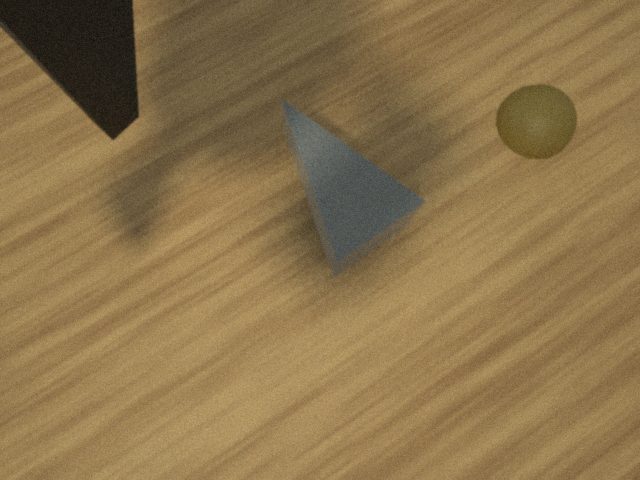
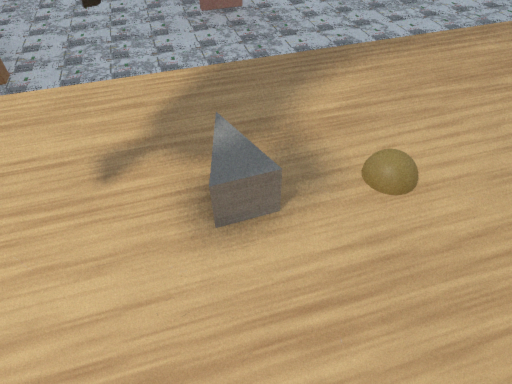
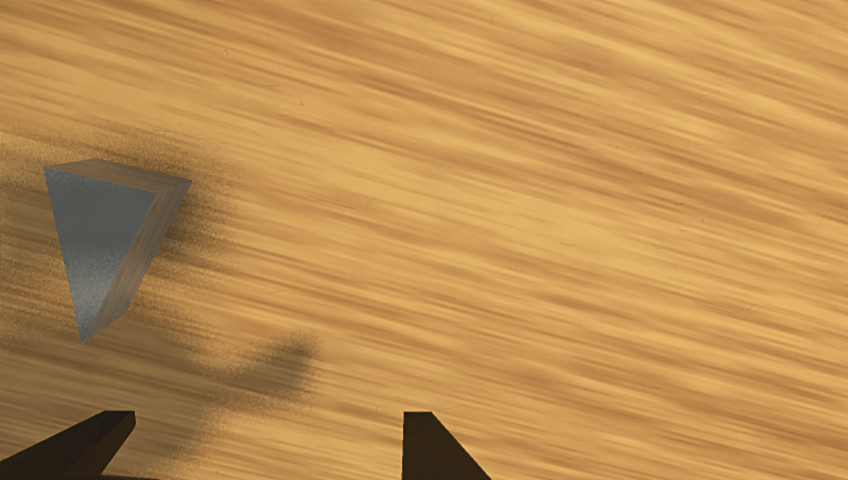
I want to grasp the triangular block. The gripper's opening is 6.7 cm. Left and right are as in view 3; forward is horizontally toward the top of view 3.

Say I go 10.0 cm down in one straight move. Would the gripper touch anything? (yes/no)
no
